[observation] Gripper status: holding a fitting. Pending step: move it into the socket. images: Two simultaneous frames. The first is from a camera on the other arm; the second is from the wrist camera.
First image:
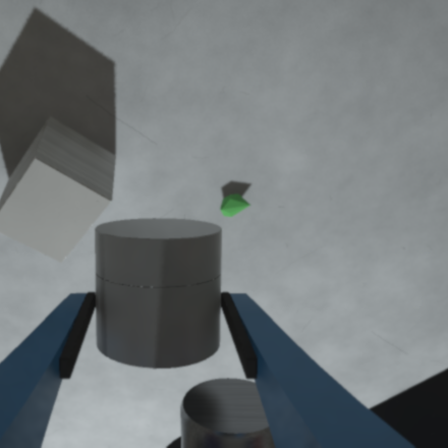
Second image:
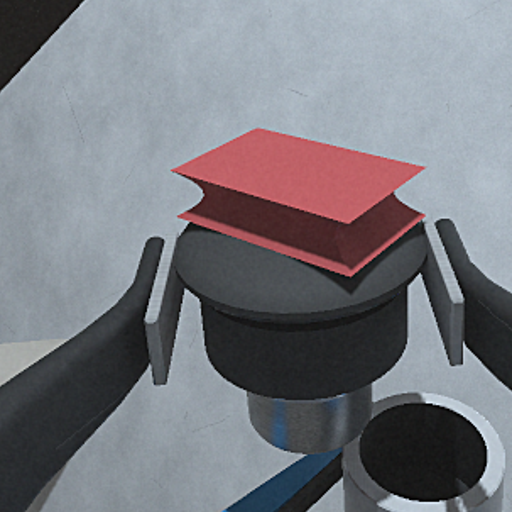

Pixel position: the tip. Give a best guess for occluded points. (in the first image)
x=231, y=402
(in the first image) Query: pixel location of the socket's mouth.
x=158, y=341
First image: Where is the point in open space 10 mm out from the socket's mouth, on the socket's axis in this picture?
x=158, y=372
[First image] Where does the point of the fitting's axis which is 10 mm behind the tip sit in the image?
x=232, y=436
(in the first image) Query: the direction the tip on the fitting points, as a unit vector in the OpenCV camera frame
[-0.03, -0.99, -0.15]
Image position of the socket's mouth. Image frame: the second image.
x=422, y=448
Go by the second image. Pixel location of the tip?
x=311, y=410
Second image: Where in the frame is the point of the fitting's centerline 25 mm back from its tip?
x=305, y=317
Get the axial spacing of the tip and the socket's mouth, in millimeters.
11.2
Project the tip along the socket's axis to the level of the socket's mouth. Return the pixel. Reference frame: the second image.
x=313, y=447
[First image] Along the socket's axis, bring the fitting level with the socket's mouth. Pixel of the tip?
x=232, y=364
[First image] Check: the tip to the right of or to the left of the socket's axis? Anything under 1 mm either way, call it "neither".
right
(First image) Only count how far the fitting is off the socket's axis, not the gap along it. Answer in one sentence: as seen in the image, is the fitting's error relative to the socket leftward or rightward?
Its error is rightward.
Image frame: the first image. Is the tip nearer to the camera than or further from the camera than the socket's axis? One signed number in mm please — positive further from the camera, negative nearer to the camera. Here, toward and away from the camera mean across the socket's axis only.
-13.8
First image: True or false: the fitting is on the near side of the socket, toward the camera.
True
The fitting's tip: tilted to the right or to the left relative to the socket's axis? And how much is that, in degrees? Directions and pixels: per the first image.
2.0 degrees left
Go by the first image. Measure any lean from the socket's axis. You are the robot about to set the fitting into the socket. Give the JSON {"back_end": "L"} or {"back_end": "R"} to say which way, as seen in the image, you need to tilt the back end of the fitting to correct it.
{"back_end": "L"}
